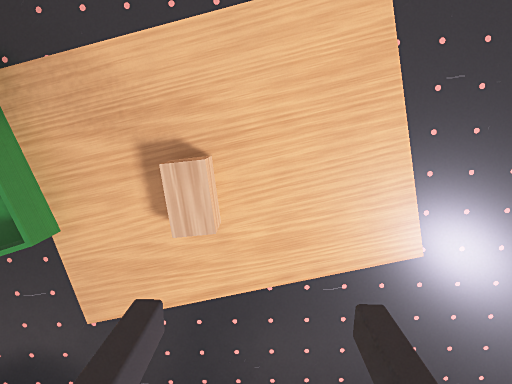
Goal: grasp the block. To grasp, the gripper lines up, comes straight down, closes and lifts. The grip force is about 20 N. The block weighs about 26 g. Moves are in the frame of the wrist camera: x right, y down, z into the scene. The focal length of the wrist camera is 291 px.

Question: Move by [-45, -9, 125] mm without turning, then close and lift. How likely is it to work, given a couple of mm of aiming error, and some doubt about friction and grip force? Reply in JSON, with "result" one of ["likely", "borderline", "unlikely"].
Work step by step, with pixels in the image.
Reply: Open fingertips: [157, 234] and [238, 236]
Their height above the table: 11 mm
Way in: clear.
The fingers overlap it by 15 mm from their tips.
They only catch its edge, so the first finger pushes it aside.
Answer: {"result": "unlikely"}
